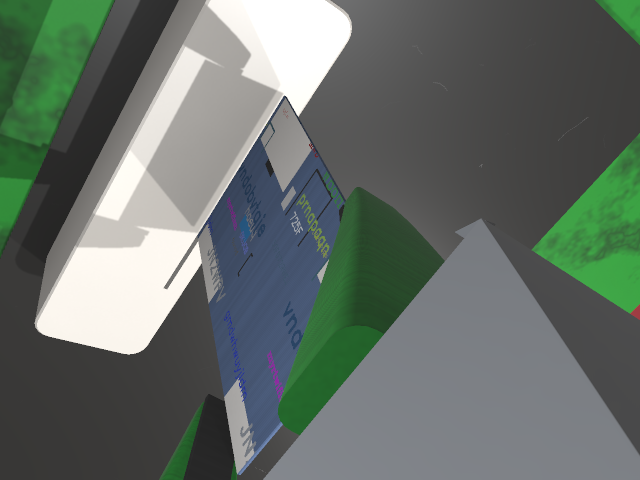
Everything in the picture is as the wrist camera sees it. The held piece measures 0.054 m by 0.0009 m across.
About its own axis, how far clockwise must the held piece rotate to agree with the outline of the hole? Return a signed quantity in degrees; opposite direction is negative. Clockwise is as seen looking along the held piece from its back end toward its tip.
1
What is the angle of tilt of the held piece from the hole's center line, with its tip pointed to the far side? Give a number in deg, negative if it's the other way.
0
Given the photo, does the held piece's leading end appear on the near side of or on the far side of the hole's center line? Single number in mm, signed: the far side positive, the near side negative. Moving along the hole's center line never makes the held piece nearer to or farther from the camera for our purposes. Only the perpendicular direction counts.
-20.0
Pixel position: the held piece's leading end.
[239, 169]
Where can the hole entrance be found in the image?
[203, 229]
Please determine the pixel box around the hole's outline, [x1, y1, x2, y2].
[164, 165, 246, 287]
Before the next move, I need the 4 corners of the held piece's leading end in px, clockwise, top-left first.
[281, 99], [284, 100], [201, 233], [199, 232]
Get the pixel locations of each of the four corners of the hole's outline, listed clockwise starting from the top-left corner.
[242, 165], [246, 166], [168, 287], [164, 286]
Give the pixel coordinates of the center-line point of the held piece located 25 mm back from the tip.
[253, 214]
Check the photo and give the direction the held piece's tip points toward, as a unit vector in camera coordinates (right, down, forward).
[-0.27, -0.58, 0.77]
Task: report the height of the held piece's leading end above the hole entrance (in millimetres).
1.7
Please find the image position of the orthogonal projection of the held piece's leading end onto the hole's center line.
[203, 232]
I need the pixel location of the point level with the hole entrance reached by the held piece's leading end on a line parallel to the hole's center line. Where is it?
[238, 167]
